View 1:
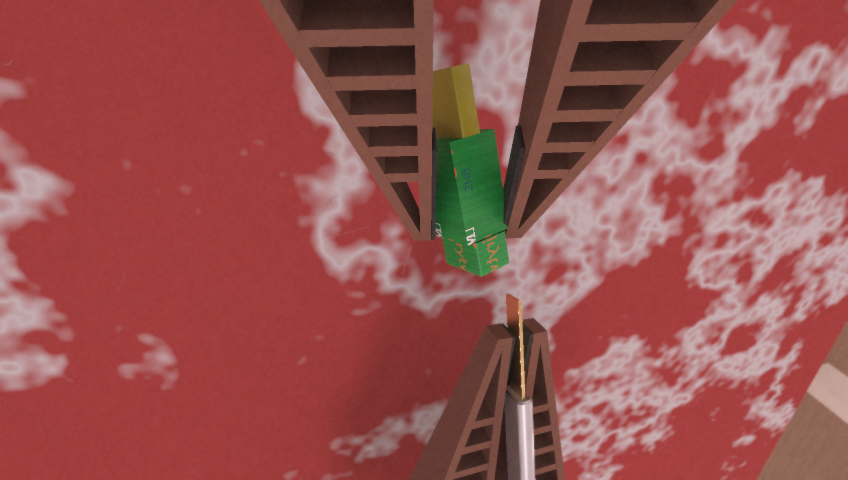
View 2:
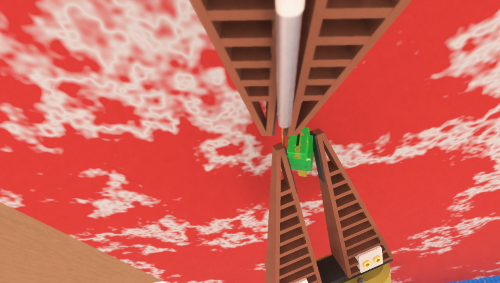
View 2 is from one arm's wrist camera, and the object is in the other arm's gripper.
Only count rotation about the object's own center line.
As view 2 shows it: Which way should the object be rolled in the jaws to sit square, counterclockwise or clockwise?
Counterclockwise
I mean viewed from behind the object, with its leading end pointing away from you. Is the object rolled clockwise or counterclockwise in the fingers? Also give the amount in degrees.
Counterclockwise, 32°
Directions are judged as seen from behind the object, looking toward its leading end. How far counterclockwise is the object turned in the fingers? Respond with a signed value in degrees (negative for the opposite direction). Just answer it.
32
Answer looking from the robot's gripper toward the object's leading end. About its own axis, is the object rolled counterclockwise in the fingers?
Yes
